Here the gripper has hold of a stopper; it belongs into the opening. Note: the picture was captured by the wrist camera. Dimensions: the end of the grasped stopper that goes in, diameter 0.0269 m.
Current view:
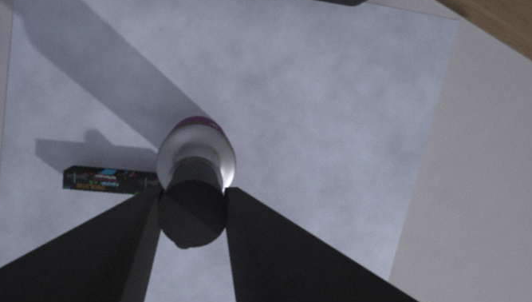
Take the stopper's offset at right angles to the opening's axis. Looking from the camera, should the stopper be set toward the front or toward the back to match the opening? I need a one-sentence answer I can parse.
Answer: It should be set toward the back.
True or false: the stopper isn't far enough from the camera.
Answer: True
